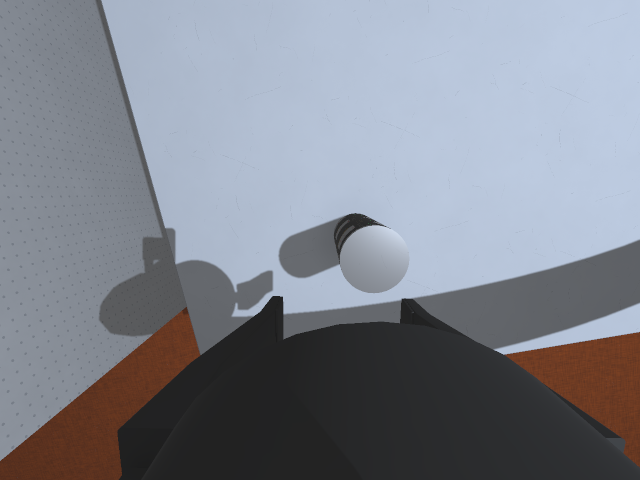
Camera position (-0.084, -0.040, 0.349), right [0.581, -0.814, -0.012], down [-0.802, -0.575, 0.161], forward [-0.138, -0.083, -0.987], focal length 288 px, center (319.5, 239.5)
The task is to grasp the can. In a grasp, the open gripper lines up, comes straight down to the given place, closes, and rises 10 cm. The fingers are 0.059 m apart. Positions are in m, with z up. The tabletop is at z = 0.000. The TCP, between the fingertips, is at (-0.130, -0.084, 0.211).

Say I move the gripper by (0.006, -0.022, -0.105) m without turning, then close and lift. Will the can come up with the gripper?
No.
